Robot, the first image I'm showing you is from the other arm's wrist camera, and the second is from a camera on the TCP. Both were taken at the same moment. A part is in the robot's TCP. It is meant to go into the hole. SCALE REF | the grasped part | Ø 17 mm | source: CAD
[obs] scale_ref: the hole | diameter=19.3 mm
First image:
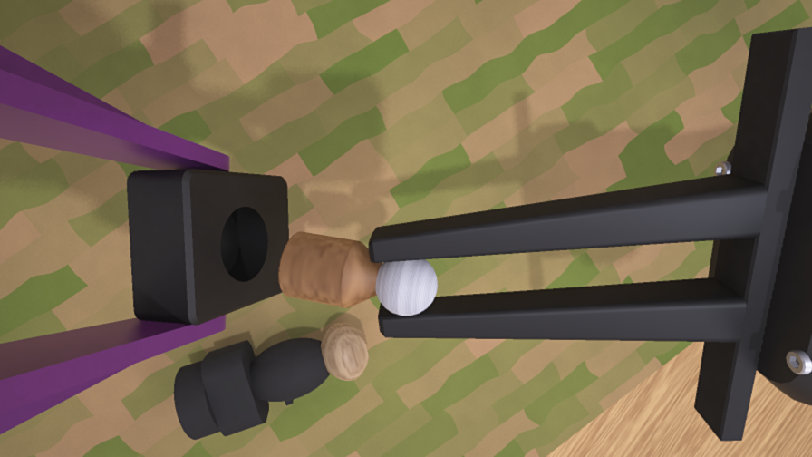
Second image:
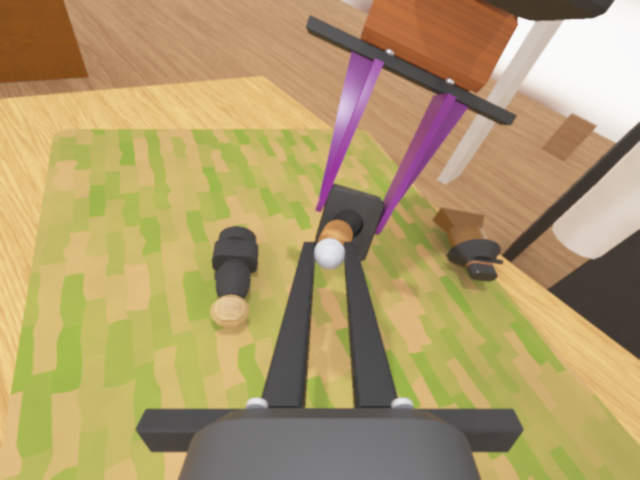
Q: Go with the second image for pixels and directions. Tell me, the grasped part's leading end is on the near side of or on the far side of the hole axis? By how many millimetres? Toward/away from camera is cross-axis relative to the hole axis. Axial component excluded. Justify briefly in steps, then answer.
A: The second image: leading end at (338, 233), hole at (347, 224)
The first image: leading end at (294, 263), hole at (246, 244)
Let g be the gap along the axis, d the offset away from the second image's camera, and s the offset to the right in the second image
s ≈ -6.4 mm
In the second image it looks 4.5 mm out along the axis: 0.3 g + 0.95 d + 0.06 s = 4.5
In the first image it looks 11.8 mm out along the axis: 0.81 g + 0.51 d - 0.29 s = 11.8
Solving: g = 11.3 mm, d = 1.6 mm
So: 1.6 mm to the far side
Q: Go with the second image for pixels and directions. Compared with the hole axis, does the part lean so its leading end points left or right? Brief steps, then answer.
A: Leading end at (338, 233)
30 mm back along its center line: (329, 254)
If it were straight, that would be at (339, 253)
The difference has a component of 9.5 px left
At about 2.04 px/mm, that's 9.5 / 2.04 = 4.7 mm
Its rear end leans asin(4.7 / 30) = 9° that way, so its leading end points right
So: Right
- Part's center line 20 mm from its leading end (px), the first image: (367, 276)
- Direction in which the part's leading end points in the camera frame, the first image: [-0.97, -0.15, 0.21]
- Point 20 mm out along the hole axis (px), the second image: (349, 235)
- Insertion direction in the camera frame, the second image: [0.01, -0.35, 0.94]
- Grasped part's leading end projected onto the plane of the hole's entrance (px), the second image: (337, 227)
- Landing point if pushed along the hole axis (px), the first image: (256, 262)
